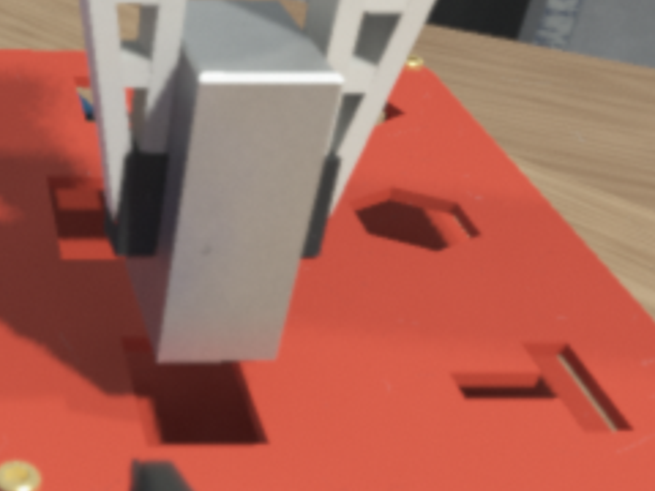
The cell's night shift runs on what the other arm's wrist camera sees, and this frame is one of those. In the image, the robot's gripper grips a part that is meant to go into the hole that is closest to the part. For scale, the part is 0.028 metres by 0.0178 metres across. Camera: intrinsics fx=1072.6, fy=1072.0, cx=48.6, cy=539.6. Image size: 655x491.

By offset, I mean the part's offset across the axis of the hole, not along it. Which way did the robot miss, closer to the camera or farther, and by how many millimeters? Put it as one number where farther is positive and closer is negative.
+5 mm

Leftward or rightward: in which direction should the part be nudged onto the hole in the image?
Rightward
